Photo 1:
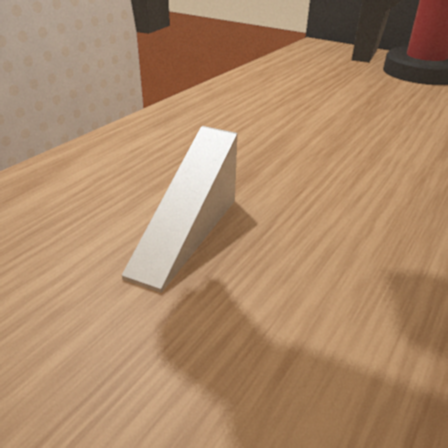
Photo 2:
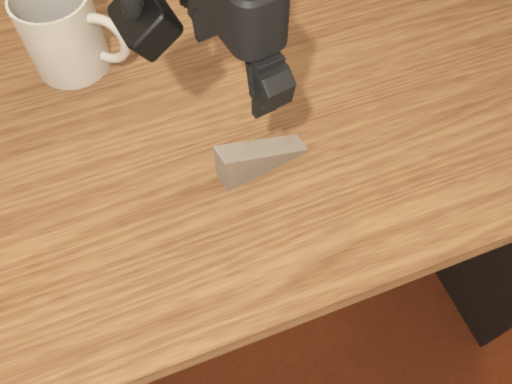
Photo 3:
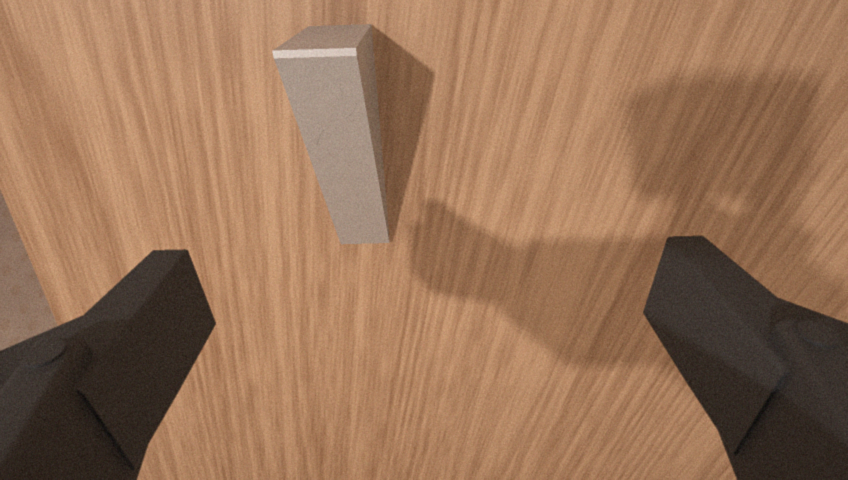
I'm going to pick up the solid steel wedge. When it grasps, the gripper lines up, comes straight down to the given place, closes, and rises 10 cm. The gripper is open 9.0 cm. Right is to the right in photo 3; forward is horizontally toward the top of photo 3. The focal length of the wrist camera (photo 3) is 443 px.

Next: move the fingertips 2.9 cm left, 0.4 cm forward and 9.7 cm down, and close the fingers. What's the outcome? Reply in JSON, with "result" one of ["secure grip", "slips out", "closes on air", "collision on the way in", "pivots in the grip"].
{"result": "secure grip"}

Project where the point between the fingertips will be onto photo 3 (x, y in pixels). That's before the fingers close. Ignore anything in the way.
(347, 114)
